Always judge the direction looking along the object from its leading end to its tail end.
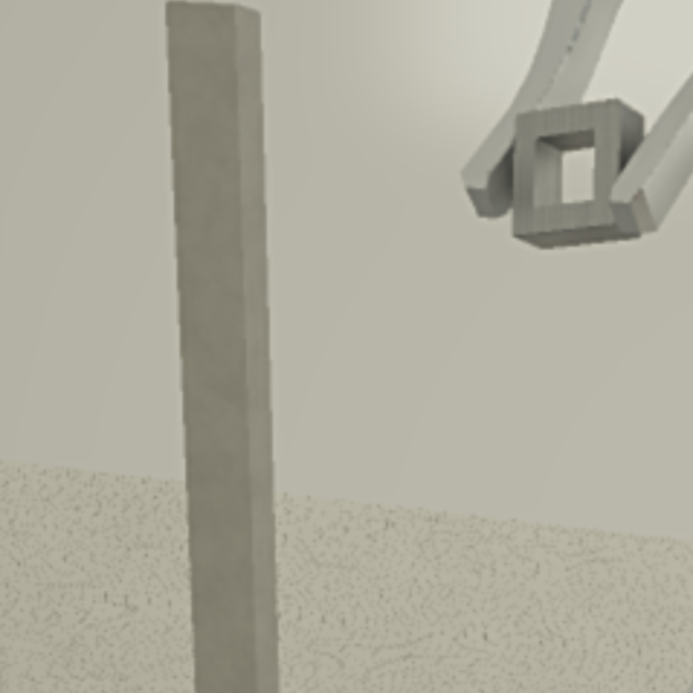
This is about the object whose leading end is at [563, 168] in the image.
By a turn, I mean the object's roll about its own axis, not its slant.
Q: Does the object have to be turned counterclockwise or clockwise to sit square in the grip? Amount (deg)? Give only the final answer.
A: 9° clockwise
